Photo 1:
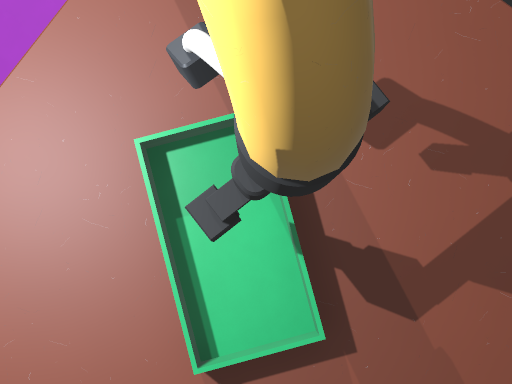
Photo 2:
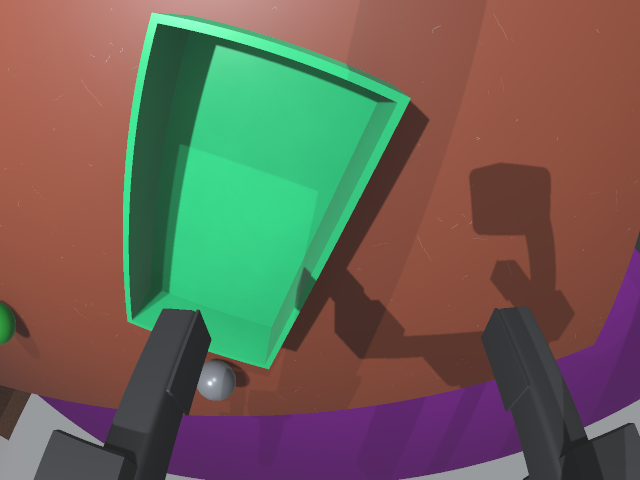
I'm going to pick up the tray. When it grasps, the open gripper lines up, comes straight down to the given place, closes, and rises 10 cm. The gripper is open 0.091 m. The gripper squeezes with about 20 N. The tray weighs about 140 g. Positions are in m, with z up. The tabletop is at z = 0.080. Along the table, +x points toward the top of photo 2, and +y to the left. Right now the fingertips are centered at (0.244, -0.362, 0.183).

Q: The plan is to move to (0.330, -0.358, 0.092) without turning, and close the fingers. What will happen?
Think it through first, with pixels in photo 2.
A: Open fingertips: (237, 30) and (437, 29)
Their height above the table: 0.012 m
Way in: a finger hits the tray at (185, 21).
Answer: A finger hits the tray on the way in.
